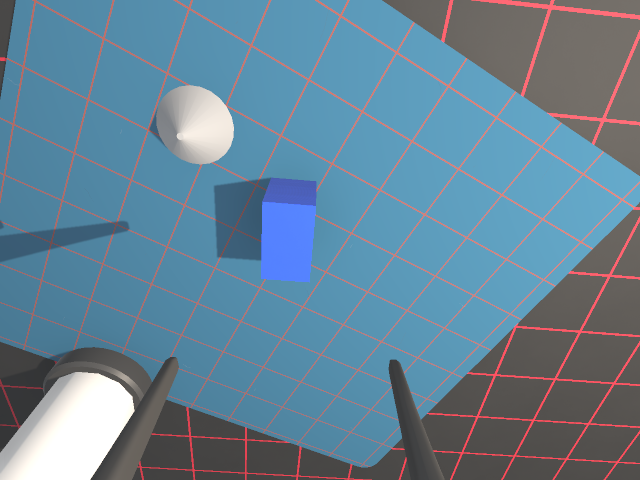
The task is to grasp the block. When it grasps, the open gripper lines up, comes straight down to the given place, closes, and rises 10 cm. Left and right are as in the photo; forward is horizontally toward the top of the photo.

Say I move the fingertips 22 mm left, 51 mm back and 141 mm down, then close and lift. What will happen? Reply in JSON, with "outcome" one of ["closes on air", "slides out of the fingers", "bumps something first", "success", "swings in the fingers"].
{"outcome": "slides out of the fingers"}

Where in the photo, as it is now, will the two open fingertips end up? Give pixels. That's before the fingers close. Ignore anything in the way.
(225, 267) and (318, 268)

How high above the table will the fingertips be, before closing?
27 mm

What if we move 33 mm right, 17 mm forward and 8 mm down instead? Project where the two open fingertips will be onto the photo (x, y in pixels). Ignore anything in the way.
(282, 303) and (492, 305)

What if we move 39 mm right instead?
(303, 362) and (513, 364)

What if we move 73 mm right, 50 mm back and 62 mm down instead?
(375, 344) and (501, 345)

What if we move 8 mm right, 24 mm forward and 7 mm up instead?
(182, 315) and (428, 318)

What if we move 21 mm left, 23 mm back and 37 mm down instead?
(167, 336) and (321, 338)

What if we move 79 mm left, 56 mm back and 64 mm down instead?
(89, 350) and (213, 352)
